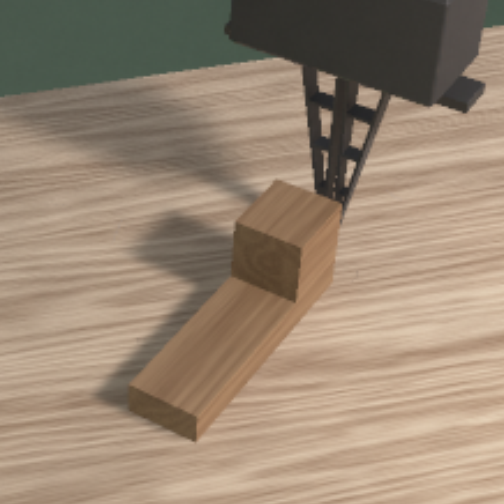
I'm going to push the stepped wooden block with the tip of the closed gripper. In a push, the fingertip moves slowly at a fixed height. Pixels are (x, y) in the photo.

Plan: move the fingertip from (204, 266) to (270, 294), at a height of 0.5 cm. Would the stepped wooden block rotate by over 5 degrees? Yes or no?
Yes
